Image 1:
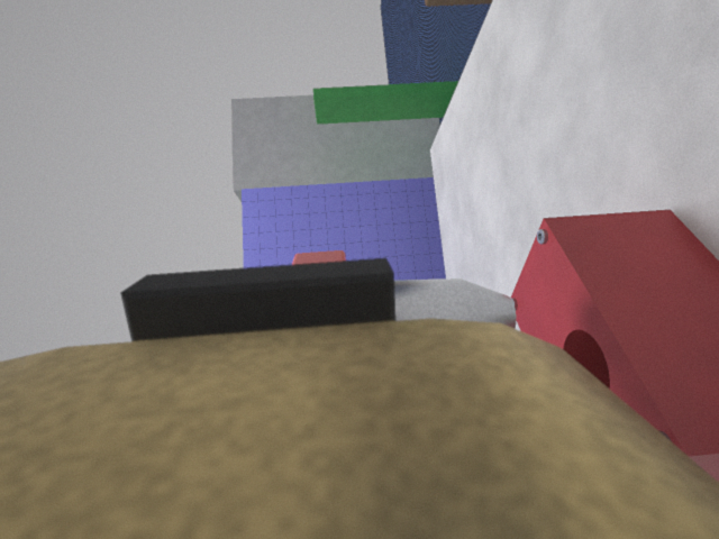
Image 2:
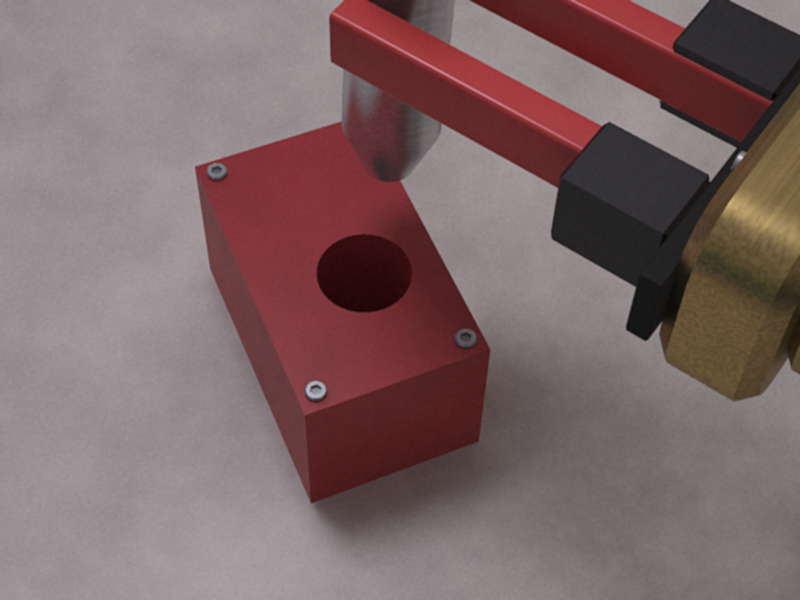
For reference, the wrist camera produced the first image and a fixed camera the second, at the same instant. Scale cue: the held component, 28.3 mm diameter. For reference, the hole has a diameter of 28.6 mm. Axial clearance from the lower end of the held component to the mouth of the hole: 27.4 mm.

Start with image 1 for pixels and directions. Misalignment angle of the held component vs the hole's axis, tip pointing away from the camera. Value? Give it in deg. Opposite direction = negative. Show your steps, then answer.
If it were straight, the held component would be seen about 68° from end-on
It's seen about 67° from end-on
Its back end leans 68 - 67 = 1° toward the camera, so its tip points away from the camera
So: 1
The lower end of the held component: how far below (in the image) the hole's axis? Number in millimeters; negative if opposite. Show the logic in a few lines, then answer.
Tip at (506, 316), hole at (584, 368)
Gap along the axis ≈ 27.4 mm
Pushed straight in, it lands at (579, 310)
Its miss has a component of 58.7 px up in the image
Scale that way ≈ 2.8 px/mm
Offset = 58.7 / 2.8 = 21.0 mm
So: -21.0
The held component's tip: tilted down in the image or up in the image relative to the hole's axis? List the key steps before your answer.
Tip at (506, 316)
30 mm back along its center line: (425, 318)
If it were straight, that would be at (425, 322)
The difference has a component of 3.7 px up in the image
At about 2.79 px/mm, that's 3.7 / 2.79 = 1.3 mm
Its back end leans asin(1.3 / 30) = 2° that way, so its tip points down in the image
So: Down
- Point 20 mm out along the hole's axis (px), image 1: (531, 373)
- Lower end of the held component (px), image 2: (389, 162)
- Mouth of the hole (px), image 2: (364, 272)
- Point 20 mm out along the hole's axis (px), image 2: (364, 232)
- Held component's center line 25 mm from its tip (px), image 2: (392, 102)
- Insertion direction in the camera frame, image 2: [-0.02, 0.56, 0.83]
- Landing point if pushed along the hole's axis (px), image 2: (387, 218)
